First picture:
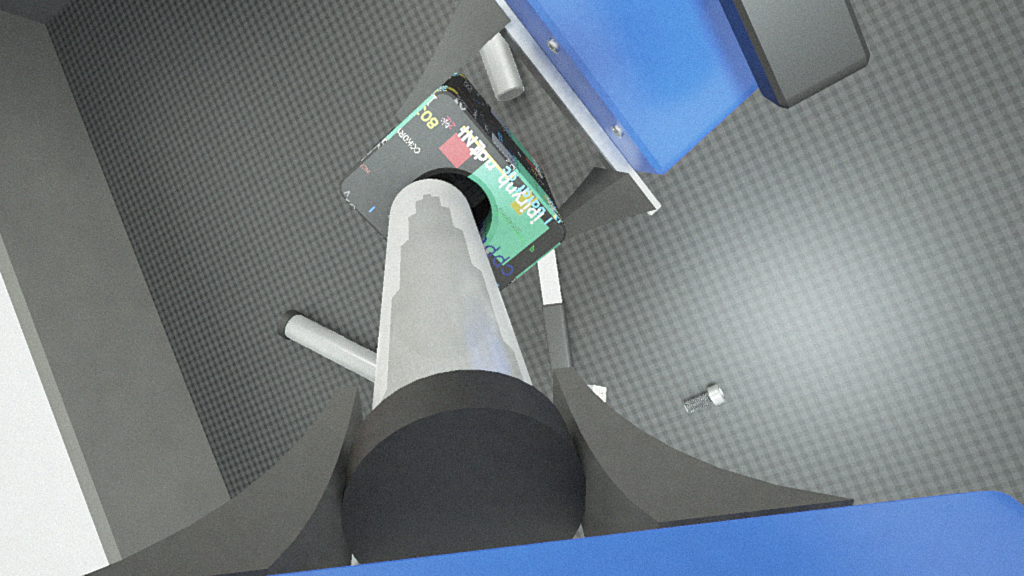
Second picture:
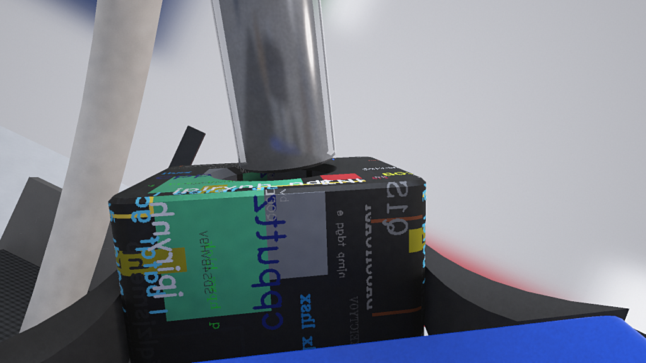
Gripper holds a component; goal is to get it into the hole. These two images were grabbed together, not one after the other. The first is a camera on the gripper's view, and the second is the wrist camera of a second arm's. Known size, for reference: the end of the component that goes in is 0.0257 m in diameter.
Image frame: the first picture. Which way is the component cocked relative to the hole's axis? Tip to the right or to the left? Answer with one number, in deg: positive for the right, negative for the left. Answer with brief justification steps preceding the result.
Tip at [430, 218]
50 mm back along its center line: [438, 277]
If it were straight, that would be at [412, 277]
The difference has a component of 25.3 px to the right
At about 4.18 px/mm, that's 25.3 / 4.18 = 6.1 mm
Its rear end leans asin(6.1 / 50) = 7° that way, so its tip points to the left
=> -7
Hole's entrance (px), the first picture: [449, 216]
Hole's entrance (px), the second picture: [274, 170]
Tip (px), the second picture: [288, 161]
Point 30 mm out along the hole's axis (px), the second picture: [267, 46]
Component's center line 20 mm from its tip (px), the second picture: [277, 84]
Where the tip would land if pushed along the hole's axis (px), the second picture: [288, 167]
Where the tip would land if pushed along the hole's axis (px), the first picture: [431, 216]
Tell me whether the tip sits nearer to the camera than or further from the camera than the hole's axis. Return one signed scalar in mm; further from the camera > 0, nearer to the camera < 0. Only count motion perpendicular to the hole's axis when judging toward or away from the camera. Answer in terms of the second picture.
4.4
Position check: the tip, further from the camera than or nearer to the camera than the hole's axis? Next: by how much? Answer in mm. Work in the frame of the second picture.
4.4 mm further
